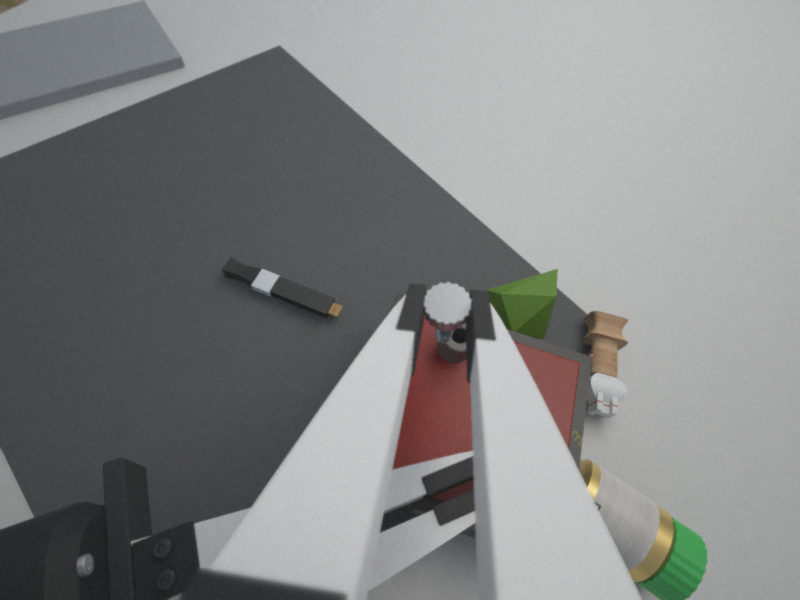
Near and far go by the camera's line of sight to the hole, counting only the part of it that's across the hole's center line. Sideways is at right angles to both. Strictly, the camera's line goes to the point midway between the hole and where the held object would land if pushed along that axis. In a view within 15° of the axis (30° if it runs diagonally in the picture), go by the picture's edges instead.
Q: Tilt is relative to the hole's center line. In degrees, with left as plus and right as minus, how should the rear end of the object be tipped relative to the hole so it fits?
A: -6°
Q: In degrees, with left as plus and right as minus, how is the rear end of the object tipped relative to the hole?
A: +6°
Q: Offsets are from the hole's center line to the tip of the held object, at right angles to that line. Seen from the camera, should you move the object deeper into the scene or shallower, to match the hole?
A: Deeper
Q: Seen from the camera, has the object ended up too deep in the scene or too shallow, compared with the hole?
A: Too shallow
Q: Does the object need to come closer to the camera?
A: No.
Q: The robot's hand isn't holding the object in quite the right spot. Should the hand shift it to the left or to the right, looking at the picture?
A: It should shift it to the right.
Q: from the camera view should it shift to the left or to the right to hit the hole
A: to the right
